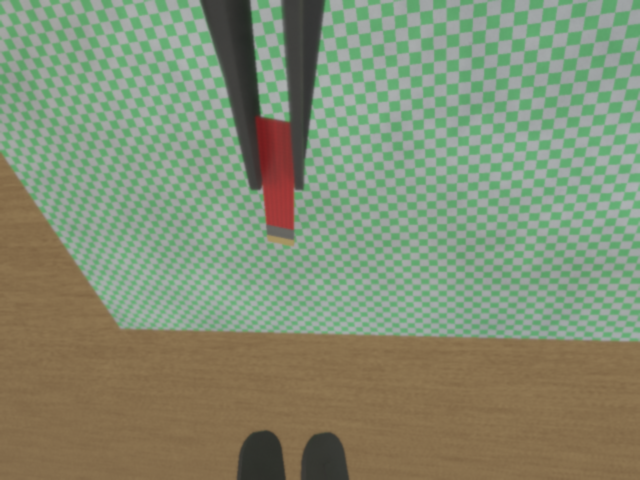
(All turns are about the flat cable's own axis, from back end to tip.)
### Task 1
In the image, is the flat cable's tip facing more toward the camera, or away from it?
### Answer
away

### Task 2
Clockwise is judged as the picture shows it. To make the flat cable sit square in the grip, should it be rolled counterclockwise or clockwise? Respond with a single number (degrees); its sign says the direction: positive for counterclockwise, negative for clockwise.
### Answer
12

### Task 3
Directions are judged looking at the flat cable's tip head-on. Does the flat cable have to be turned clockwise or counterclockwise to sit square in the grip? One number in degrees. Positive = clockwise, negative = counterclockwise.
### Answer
12

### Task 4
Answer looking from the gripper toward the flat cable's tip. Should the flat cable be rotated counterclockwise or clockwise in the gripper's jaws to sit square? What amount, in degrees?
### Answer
counterclockwise, 12°

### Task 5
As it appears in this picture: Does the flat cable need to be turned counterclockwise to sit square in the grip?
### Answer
yes
